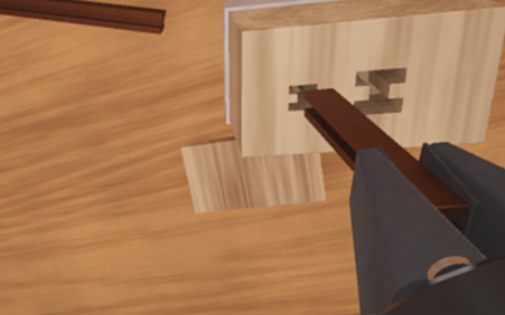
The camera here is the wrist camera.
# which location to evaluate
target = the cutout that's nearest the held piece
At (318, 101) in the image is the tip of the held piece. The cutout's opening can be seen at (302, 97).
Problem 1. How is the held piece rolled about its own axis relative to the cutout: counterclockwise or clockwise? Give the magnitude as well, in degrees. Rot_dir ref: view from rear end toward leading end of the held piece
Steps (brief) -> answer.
Across its leading end, its midline runs from (304, 103) to (332, 100)
Matched to the cutout, that would run from (304, 103) to (332, 100)
So it's rolled about 0°
=> 0°
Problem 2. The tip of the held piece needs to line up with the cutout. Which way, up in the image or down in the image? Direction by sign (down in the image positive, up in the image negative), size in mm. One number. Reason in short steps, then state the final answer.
Leading end at (318, 101), cutout at (302, 97)
Gap along the axis ≈ 6.5 mm
Pushed straight in, it lands at (312, 94)
Its miss has a component of 3.4 px up in the image
Scale that way ≈ 3.23 px/mm
Offset = 3.4 / 3.23 = 1.1 mm
=> 1.1
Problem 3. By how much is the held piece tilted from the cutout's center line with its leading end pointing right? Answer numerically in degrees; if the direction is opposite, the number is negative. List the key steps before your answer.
Leading end at (318, 101)
30 mm back along its center line: (357, 141)
If it were straight, that would be at (349, 141)
The difference has a component of 8.0 px right
At about 4.32 px/mm, that's 8.0 / 4.32 = 1.9 mm
Its rear end leans asin(1.9 / 30) = 4° that way, so its leading end points left
=> -4
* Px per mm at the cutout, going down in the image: 3.2
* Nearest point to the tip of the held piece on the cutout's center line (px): (308, 104)
